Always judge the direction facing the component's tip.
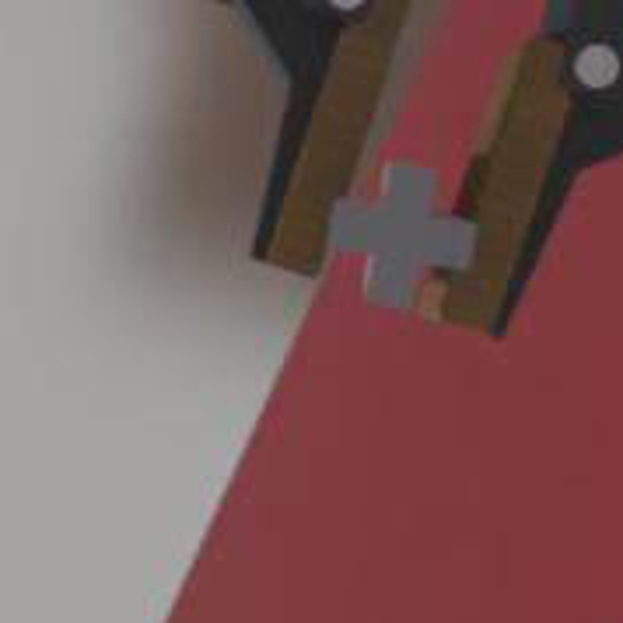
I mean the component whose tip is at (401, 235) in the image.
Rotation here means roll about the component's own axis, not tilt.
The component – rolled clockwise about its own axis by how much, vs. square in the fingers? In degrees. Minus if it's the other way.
-8
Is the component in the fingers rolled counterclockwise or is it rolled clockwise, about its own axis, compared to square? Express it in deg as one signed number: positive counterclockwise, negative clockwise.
8
